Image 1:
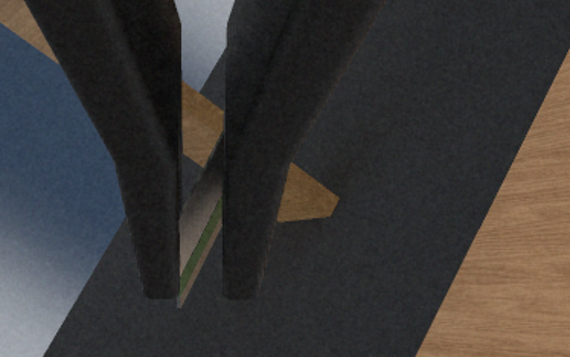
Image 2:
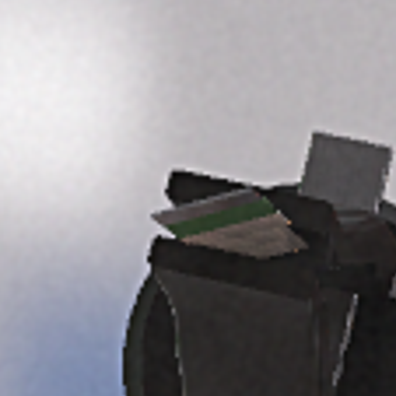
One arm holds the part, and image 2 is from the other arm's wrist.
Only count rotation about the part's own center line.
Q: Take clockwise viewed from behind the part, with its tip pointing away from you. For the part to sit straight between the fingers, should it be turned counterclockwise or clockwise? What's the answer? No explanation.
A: counterclockwise
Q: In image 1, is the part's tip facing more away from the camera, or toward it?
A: away
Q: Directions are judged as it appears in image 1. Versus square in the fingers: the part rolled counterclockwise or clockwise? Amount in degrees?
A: clockwise, 24°
